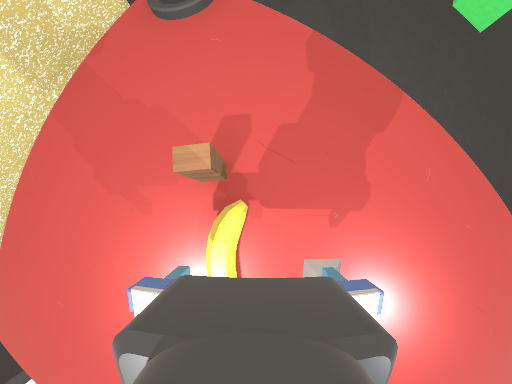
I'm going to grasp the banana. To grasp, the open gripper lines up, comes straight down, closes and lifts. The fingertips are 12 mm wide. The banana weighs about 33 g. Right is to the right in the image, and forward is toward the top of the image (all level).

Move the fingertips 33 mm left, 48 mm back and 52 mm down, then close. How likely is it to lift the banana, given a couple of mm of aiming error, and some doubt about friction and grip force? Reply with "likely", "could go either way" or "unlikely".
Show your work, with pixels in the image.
Open fingertips: (174, 302) and (269, 307)
Their height above the table: 14 mm
Way in: clear.
Between the pads: nothing. They close 3 mm short of it.
Answer: unlikely

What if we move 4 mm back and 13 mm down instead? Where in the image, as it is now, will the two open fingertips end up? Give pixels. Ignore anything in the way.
(194, 274) and (316, 275)

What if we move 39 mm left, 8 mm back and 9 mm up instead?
(135, 282) and (265, 292)

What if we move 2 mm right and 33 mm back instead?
(195, 315) and (321, 316)

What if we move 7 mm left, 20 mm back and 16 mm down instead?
(188, 291) and (305, 293)
